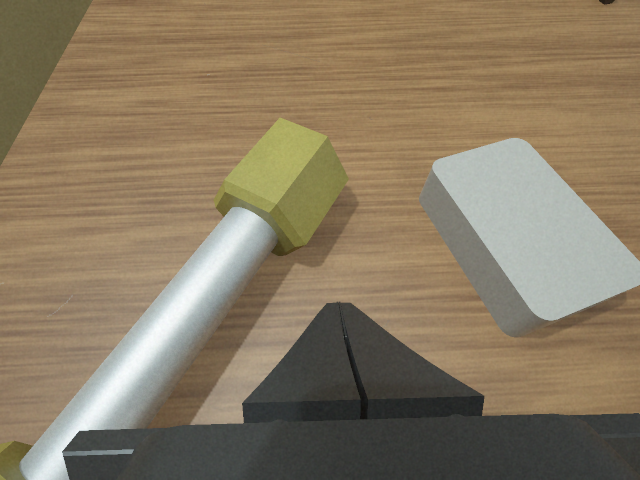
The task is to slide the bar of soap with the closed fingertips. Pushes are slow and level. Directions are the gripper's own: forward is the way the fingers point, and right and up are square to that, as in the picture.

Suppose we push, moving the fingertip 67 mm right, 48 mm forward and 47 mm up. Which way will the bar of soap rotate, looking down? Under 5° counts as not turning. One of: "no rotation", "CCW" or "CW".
CW

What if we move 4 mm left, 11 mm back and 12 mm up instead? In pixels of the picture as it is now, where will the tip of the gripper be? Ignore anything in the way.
(329, 294)
